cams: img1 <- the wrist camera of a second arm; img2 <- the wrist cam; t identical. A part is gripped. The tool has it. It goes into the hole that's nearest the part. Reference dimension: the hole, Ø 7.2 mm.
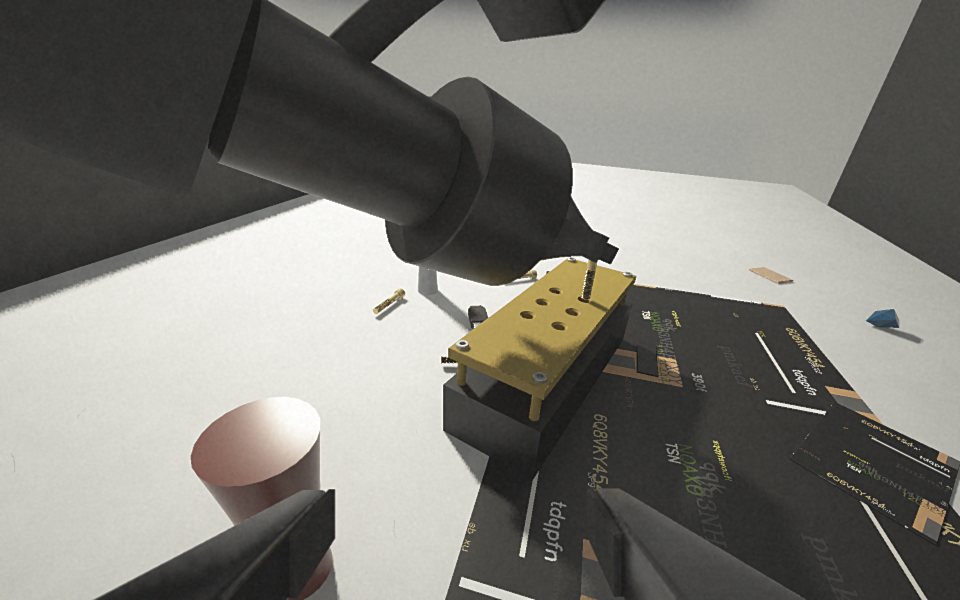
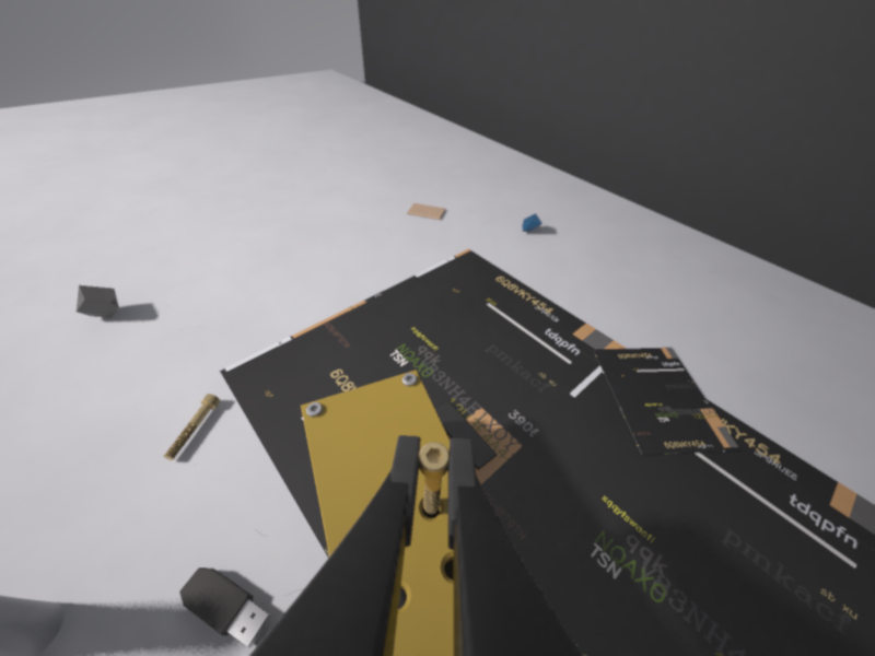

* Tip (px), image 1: [585, 297]
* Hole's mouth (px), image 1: [585, 299]
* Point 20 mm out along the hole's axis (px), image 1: [590, 271]
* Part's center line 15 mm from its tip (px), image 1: [589, 277]
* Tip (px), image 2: [431, 505]
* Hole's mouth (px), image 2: [431, 507]
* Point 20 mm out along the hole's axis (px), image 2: [432, 486]
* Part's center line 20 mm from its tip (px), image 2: [432, 483]
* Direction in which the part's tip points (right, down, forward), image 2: [-0.03, 0.70, 0.71]
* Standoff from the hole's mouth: 1.3 mm
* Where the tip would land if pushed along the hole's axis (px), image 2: [431, 506]
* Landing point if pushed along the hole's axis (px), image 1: [585, 299]
